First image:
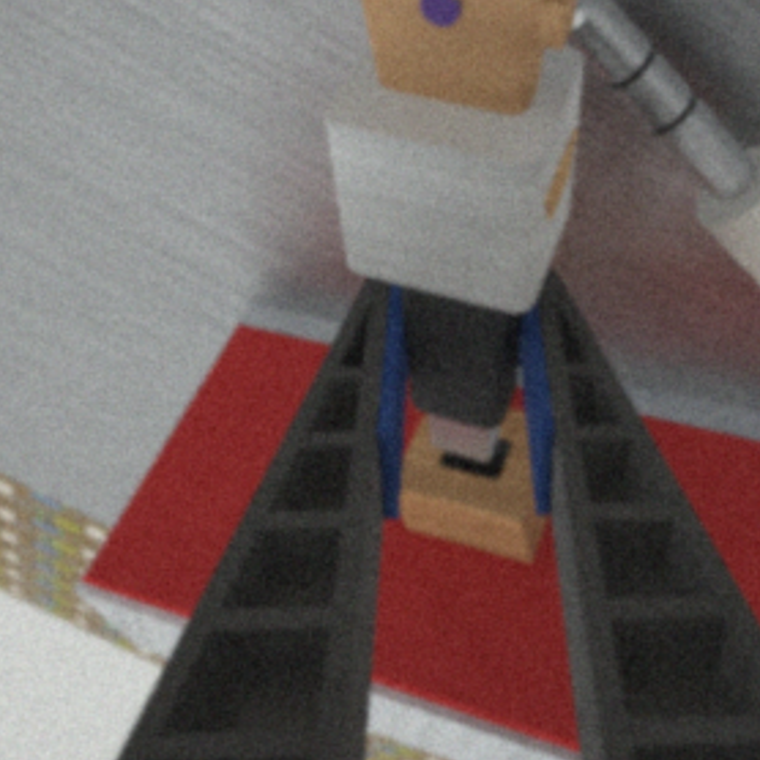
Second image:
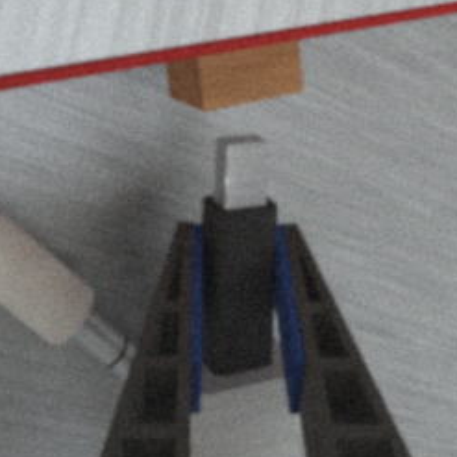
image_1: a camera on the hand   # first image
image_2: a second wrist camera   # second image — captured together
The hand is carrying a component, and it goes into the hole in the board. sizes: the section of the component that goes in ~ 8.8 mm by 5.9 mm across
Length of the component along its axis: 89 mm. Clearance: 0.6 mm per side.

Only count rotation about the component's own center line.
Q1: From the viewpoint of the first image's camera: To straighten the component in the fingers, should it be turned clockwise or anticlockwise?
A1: Anticlockwise
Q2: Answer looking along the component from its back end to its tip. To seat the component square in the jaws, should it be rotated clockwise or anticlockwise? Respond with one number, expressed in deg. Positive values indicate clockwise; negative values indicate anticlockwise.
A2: -20
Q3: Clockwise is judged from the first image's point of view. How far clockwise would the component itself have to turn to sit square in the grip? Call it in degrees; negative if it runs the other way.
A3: -20
